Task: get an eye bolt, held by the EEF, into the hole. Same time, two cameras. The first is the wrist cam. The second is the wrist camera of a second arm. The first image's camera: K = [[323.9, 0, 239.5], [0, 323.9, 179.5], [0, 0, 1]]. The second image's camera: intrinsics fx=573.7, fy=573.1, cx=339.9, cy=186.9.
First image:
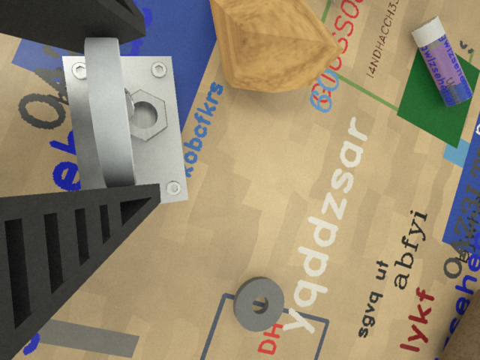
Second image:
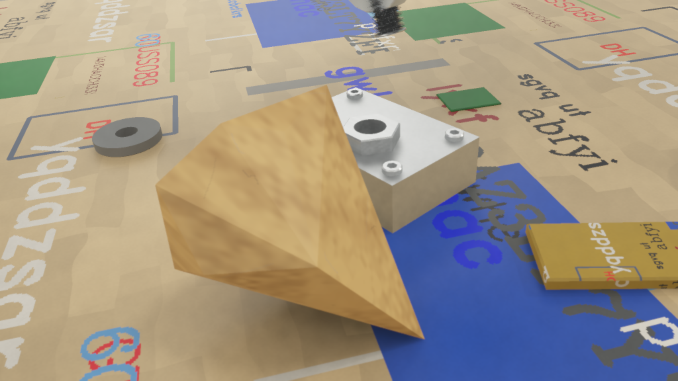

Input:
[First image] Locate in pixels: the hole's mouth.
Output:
(143, 115)
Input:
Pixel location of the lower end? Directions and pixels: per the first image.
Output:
(114, 101)
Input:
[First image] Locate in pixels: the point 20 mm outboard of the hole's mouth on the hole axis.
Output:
(146, 104)
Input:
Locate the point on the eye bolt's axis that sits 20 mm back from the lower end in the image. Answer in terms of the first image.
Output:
(113, 113)
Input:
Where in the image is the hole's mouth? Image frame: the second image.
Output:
(370, 126)
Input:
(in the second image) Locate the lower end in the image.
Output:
(390, 33)
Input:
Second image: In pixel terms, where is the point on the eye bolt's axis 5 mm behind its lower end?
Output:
(386, 16)
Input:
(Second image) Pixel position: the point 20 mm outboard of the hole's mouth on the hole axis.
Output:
(368, 65)
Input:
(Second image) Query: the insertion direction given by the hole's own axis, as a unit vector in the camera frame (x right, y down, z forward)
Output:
[0.06, 0.83, 0.55]
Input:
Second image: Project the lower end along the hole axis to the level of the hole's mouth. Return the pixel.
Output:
(391, 116)
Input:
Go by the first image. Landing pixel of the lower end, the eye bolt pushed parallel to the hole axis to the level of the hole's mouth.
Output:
(117, 116)
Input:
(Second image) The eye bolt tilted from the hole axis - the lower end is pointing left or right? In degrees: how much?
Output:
12.0° right
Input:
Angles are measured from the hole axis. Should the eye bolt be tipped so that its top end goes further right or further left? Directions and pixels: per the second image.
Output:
right
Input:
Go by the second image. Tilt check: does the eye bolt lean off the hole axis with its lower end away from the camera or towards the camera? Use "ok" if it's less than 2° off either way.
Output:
Towards
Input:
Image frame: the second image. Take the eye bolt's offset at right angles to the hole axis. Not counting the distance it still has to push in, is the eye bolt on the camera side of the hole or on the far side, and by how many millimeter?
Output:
On the far side, 6 mm.
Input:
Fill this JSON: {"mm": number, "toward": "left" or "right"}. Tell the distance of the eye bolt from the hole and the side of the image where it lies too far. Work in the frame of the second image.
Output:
{"mm": 7, "toward": "right"}
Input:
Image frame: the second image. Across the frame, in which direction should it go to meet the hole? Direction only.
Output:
left
